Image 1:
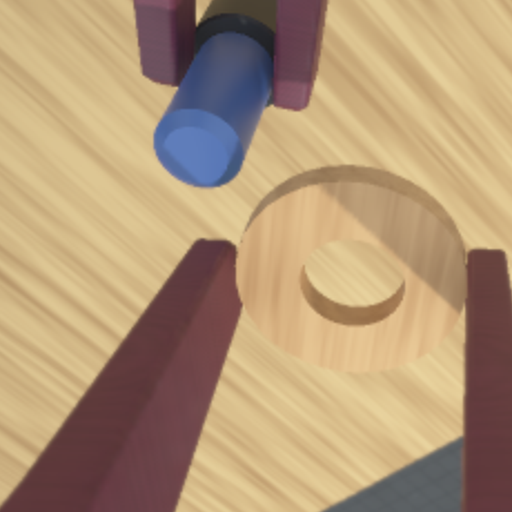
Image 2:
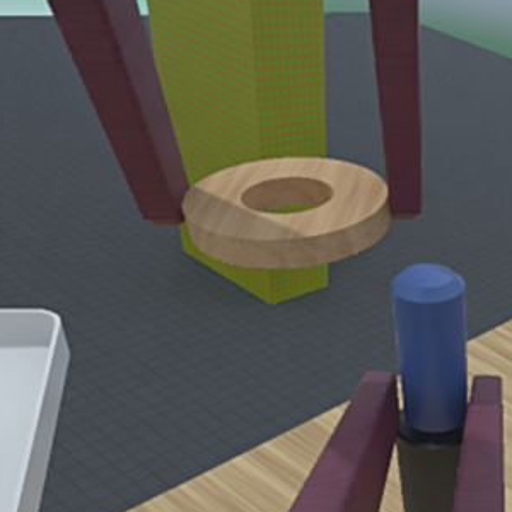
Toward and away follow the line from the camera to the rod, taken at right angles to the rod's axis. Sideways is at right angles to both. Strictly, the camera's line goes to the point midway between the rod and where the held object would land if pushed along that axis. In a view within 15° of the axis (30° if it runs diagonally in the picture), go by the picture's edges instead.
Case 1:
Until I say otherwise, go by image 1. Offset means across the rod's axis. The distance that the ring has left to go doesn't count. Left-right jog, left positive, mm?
28.6 mm
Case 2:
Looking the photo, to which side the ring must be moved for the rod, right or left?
Left
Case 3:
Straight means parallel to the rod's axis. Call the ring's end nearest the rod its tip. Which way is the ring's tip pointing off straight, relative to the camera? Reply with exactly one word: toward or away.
away
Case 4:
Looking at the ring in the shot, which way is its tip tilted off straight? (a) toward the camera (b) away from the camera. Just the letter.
b
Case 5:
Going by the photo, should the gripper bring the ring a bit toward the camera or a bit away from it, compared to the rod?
A bit toward the camera, 8.2 mm.
